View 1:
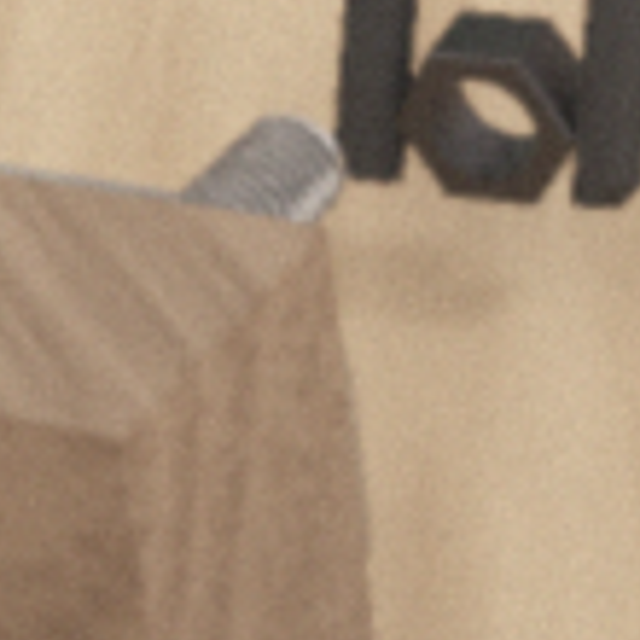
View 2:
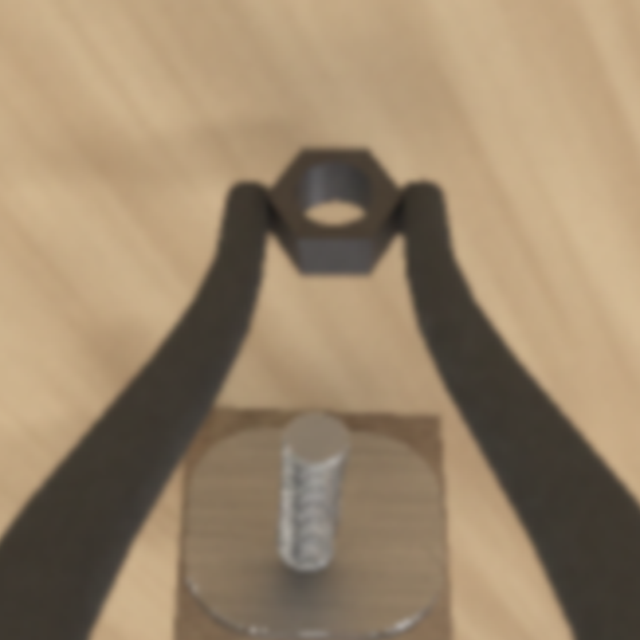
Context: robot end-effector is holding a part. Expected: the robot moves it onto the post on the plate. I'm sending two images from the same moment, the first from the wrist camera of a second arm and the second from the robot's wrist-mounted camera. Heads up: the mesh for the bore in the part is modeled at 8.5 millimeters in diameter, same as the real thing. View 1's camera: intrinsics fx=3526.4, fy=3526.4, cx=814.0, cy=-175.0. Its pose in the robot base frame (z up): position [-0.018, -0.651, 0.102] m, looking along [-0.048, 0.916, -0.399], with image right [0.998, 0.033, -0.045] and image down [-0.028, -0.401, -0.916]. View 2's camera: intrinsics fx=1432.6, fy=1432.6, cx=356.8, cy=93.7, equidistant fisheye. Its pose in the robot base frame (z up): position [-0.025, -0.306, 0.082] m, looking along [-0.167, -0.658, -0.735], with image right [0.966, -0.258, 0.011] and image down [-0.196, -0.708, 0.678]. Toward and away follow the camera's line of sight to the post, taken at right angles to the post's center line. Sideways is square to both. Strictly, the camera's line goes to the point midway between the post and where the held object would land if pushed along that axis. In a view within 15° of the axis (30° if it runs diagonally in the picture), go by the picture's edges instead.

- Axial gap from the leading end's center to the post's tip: 25 mm
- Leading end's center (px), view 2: x=335, y=232
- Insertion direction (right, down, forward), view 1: [-0.36, 0.39, -0.85]
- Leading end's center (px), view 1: x=481, y=131
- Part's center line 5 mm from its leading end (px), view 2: x=334, y=203

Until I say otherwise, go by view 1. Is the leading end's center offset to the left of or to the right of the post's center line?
Right

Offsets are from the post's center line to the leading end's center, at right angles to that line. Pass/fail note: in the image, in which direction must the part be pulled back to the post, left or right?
Left
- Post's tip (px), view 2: x=316, y=438
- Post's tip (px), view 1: x=296, y=161
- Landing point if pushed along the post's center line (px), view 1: x=321, y=299

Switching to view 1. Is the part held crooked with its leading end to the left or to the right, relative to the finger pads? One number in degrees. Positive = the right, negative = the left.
0.0
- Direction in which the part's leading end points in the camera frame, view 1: [-0.29, 0.44, -0.85]
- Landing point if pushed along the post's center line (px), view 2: x=322, y=366

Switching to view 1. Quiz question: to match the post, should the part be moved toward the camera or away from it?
Toward it

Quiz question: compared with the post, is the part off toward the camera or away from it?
Away from it
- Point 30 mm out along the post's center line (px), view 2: x=331, y=276

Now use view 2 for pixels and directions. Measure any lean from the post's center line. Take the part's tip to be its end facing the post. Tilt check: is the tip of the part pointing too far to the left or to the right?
right
